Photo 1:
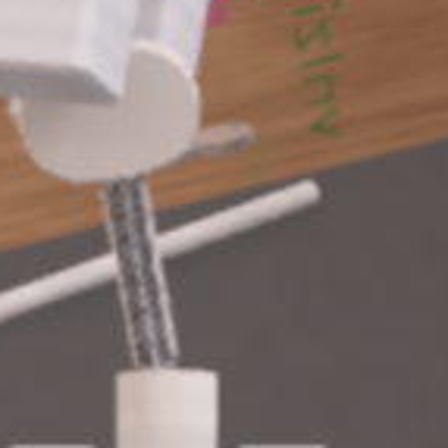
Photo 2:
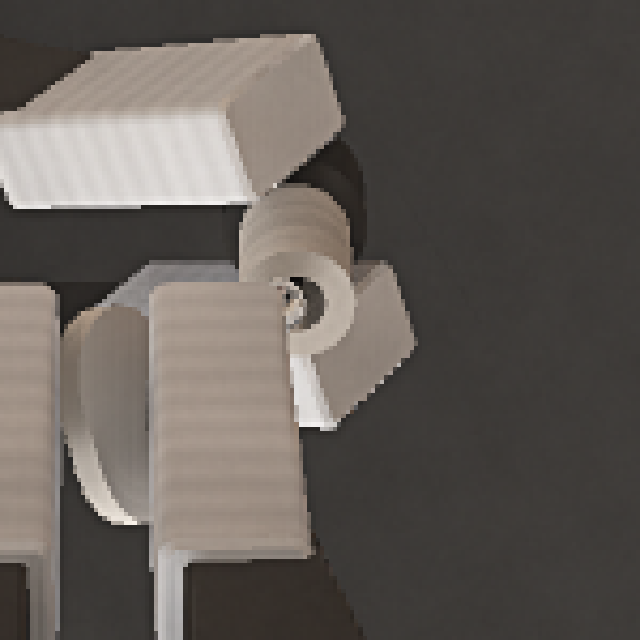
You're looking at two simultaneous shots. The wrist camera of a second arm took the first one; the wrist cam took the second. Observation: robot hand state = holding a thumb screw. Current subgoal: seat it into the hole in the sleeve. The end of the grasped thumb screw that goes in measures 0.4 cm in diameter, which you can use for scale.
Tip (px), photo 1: [156, 362]
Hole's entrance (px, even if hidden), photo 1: [167, 375]
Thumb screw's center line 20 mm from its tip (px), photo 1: [114, 140]
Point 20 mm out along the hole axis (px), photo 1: [166, 149]
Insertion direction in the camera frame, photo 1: [0.00, 1.00, 0.02]
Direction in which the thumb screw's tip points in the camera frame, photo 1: [0.16, 0.86, 0.48]
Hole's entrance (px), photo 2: [296, 304]
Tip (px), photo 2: [283, 301]
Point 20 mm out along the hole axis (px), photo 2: [300, 426]
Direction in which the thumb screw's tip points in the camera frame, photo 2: [0.54, -0.41, 0.74]
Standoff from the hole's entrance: 0.0010 m
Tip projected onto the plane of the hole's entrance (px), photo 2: [283, 296]
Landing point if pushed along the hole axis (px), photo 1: [156, 374]
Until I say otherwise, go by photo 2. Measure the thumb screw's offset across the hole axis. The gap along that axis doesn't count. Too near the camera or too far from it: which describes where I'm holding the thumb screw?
Too near the camera.
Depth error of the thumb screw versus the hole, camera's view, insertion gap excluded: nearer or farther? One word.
nearer
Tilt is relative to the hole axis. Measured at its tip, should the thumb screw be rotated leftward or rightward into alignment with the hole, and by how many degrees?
Leftward, 29°
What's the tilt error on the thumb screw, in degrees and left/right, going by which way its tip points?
29° right
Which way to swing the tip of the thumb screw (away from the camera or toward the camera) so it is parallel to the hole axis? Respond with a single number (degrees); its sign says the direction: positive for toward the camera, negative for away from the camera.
2
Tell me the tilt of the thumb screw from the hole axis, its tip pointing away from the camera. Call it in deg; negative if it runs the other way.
2
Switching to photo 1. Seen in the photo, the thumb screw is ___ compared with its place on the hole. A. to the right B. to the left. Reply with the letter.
B
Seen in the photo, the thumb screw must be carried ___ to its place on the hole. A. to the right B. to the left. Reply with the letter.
A
